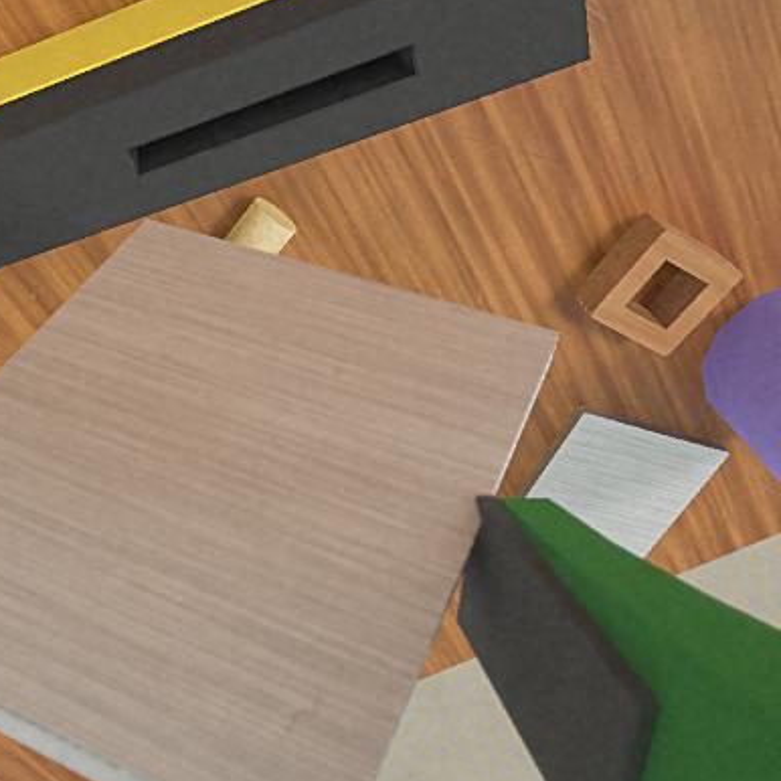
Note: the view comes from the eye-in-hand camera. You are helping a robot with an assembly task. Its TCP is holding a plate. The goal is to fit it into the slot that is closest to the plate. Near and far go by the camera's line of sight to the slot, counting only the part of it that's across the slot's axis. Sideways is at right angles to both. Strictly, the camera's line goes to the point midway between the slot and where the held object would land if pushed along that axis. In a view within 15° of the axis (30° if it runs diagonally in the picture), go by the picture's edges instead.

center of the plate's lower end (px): (334, 287)
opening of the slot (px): (269, 114)
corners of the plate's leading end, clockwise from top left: (147, 218), (560, 331), (548, 365), (148, 250)
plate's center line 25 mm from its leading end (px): (258, 397)
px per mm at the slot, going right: 5.1
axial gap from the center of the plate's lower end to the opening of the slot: 79.9 mm
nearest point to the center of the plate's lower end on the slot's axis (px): (334, 287)
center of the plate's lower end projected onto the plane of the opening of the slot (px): (269, 113)
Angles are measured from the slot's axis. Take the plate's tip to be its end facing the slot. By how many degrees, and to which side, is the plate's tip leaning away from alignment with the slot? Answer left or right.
32 degrees, right
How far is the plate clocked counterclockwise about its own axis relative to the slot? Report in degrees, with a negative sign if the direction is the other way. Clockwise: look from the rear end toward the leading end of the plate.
-21
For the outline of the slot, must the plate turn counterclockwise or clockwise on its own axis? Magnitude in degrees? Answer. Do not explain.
21 degrees counterclockwise
